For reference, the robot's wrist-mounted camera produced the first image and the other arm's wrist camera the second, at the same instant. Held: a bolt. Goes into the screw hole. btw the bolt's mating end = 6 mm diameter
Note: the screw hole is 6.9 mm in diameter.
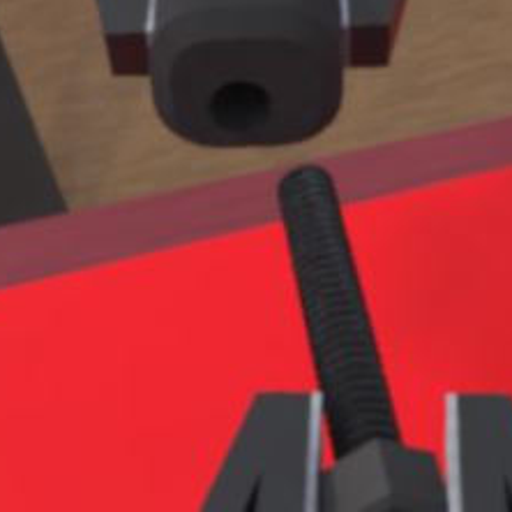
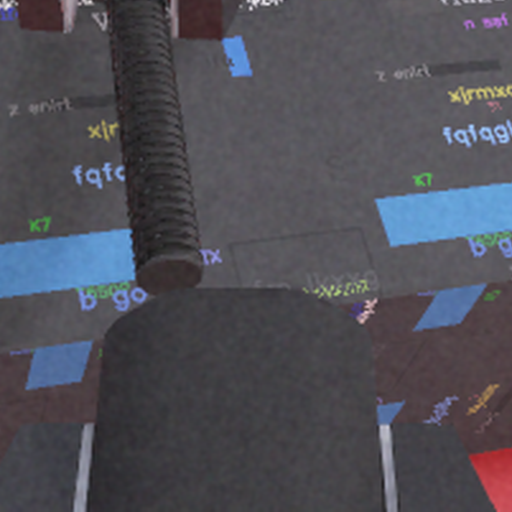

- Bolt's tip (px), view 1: [304, 185]
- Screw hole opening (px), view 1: [241, 107]
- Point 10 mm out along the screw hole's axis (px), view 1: [237, 169]
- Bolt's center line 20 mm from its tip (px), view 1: [339, 331]
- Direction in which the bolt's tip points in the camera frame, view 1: [-0.21, -0.50, 0.84]
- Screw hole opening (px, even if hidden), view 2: [246, 350]
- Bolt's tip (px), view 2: [170, 278]
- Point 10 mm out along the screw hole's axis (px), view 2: [246, 242]
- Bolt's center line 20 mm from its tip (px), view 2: [147, 97]
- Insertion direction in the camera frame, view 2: [0.00, 0.67, -0.74]
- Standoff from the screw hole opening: 8.8 mm
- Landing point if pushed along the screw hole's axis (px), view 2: [165, 373]
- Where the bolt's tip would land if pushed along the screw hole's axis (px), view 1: [303, 130]
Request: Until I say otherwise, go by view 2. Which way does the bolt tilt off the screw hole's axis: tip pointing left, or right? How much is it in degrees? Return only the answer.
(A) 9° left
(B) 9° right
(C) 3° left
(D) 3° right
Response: B
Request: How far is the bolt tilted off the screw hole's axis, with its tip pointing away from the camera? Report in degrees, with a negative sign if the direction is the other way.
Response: 0
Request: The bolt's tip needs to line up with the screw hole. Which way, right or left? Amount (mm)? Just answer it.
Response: 6.3 mm right
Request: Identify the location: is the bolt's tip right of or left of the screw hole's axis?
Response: Left
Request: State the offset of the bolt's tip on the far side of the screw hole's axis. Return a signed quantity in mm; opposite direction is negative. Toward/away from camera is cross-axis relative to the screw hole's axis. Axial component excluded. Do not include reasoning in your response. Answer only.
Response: +3.6
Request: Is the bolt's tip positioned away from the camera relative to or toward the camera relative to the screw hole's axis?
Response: Away
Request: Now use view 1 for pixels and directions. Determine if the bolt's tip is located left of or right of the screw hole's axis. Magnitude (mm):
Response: 6.7 mm right
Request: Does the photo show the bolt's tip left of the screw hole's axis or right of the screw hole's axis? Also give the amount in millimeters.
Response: 6.7 mm right
